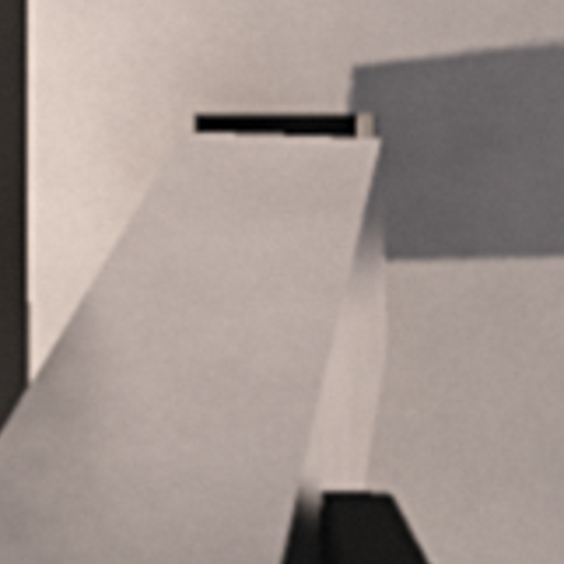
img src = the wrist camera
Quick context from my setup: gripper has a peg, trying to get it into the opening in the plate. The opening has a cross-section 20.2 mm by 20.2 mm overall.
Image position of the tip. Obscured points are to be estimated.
[283, 236]
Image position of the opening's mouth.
[287, 208]
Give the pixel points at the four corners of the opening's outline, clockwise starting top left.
[194, 114], [376, 113], [382, 304], [197, 305]
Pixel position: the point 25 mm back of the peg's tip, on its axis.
[250, 331]
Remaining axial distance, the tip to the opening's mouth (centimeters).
Hard to tell when looking along the axis: roughly 1.70 to 4.00 cm. A side view would help.
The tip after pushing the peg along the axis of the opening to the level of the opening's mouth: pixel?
[268, 198]
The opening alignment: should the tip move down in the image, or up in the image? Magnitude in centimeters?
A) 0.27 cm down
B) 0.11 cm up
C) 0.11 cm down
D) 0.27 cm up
C
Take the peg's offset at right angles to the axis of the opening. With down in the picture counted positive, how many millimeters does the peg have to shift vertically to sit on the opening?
1.1 mm
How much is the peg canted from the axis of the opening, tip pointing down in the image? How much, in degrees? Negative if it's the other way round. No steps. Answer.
-7
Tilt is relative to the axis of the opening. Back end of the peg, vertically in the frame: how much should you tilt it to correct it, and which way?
7°, up
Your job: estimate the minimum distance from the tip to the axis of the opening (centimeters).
0.23
